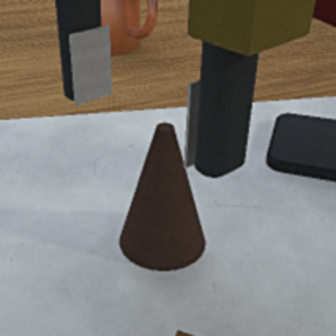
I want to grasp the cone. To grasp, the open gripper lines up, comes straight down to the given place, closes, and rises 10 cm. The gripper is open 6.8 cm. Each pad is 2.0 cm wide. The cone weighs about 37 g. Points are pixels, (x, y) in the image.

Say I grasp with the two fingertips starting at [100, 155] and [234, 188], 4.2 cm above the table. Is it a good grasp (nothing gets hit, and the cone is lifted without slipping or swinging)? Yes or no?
Yes
